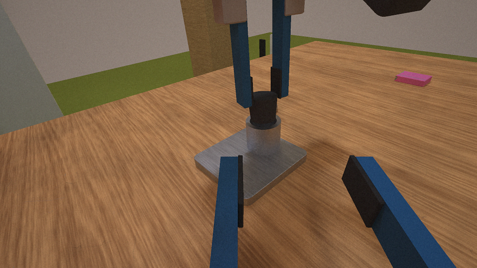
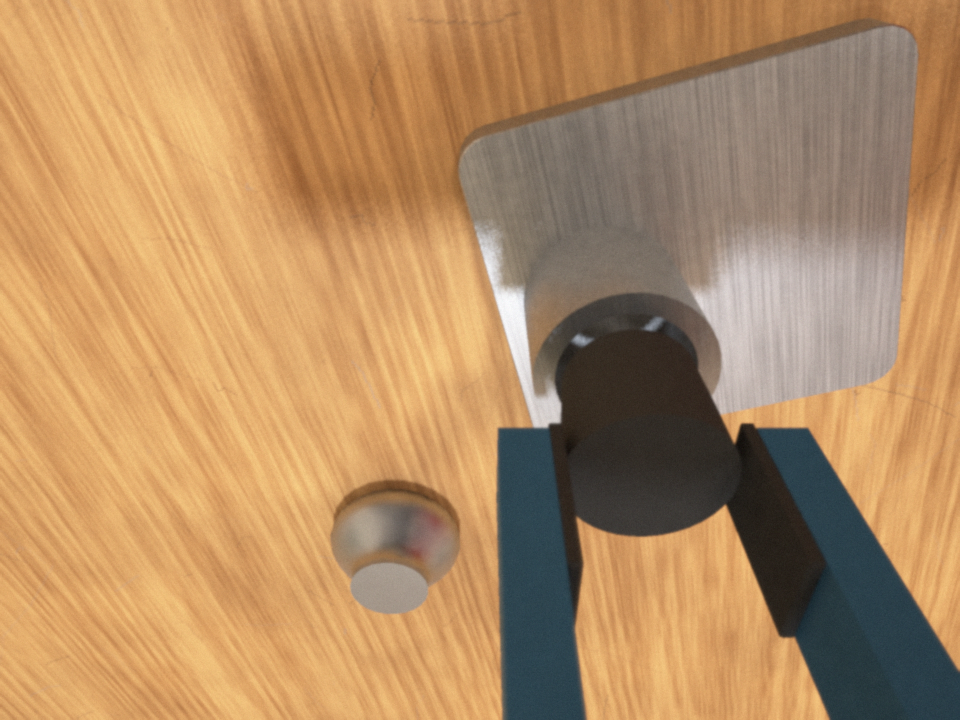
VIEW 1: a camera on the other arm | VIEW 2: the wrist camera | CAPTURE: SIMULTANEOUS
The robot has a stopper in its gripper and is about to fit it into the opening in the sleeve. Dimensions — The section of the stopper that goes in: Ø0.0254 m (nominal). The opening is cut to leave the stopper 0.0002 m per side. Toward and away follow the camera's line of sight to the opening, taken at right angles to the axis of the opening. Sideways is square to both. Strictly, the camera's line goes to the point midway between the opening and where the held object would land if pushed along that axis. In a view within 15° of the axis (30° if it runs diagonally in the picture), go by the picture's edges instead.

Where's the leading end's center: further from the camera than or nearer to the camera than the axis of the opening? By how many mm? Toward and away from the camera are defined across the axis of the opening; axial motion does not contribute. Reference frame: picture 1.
Further, 0.1 mm
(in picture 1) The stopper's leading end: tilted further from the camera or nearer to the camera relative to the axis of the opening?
Nearer
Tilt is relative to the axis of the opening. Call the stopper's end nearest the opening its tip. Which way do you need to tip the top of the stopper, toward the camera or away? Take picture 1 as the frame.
toward
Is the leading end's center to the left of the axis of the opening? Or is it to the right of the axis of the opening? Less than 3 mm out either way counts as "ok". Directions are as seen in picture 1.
ok
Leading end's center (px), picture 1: [263, 118]
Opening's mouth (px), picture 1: [263, 120]
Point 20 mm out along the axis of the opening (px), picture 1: [262, 101]
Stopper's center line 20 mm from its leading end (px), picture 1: [262, 98]
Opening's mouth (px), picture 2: [626, 376]
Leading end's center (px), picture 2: [628, 383]
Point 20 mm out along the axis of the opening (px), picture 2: [649, 449]
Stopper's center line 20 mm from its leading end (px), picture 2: [646, 466]
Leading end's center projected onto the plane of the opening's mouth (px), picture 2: [626, 376]
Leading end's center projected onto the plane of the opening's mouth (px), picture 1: [263, 120]
